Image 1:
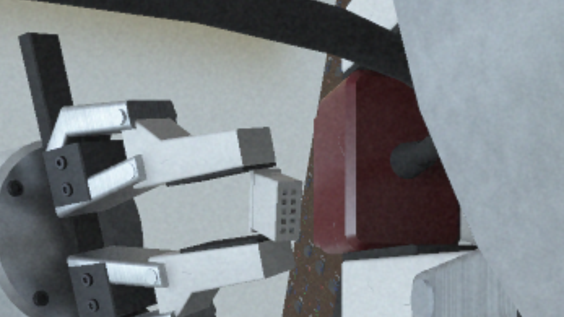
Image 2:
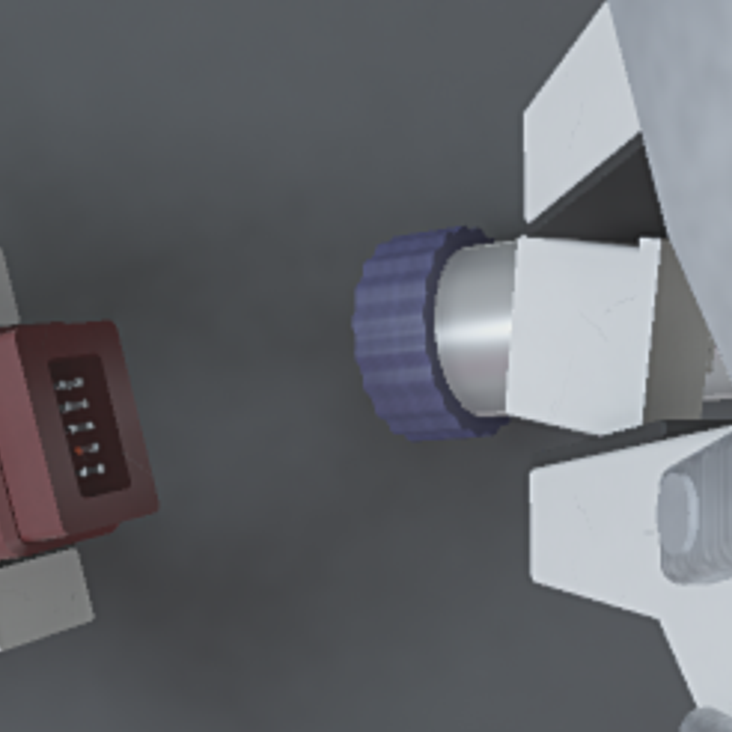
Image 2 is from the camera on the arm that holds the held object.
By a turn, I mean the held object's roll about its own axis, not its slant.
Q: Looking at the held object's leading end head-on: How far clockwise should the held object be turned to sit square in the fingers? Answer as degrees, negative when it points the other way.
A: -8
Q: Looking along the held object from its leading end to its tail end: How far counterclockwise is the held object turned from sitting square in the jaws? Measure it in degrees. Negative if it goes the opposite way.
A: -8
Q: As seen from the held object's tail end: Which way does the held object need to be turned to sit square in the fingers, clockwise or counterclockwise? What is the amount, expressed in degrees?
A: 8° clockwise
